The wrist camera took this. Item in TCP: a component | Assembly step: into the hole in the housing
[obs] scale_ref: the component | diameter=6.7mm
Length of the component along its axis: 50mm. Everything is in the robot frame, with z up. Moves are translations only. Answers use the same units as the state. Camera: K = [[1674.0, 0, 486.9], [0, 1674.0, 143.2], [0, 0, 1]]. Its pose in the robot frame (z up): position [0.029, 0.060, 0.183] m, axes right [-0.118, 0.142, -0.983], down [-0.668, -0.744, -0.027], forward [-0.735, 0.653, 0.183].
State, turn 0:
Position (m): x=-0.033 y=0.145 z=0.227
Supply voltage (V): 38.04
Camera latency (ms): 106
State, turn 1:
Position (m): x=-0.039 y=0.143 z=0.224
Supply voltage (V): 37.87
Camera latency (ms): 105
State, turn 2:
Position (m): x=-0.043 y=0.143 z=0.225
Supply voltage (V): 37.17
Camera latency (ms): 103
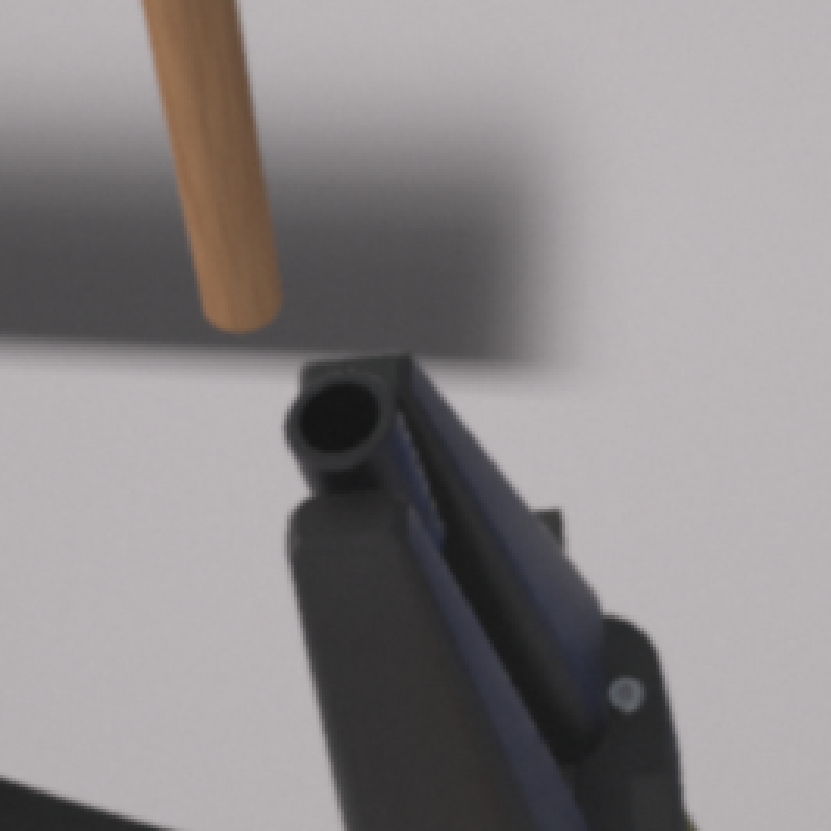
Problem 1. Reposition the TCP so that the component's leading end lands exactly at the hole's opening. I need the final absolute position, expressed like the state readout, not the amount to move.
x=-0.060 y=0.142 z=0.219
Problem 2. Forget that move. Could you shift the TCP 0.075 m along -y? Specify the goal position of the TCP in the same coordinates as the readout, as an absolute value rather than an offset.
x=-0.043 y=0.068 z=0.225
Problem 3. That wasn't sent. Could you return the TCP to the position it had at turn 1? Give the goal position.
x=-0.039 y=0.143 z=0.224
